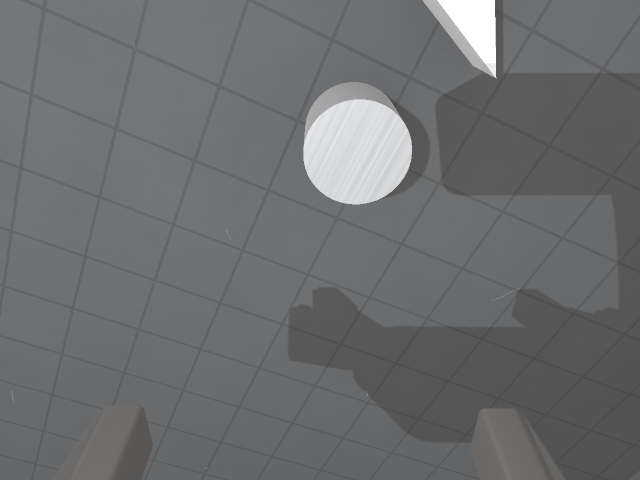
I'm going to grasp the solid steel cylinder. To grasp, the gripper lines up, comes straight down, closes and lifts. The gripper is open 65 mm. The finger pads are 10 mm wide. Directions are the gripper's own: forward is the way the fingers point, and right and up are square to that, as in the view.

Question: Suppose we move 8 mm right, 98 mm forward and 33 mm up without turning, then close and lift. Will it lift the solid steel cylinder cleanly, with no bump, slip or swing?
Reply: Yes

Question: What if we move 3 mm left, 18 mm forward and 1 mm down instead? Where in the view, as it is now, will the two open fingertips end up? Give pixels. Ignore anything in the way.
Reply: [163, 363] and [438, 365]

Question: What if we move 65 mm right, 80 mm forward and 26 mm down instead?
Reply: [399, 296] and [570, 298]

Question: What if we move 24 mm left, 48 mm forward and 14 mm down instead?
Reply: [128, 326] and [342, 328]

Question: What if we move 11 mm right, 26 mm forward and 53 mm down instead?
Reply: [240, 474] and [453, 475]

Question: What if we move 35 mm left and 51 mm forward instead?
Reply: [83, 281] and [304, 284]
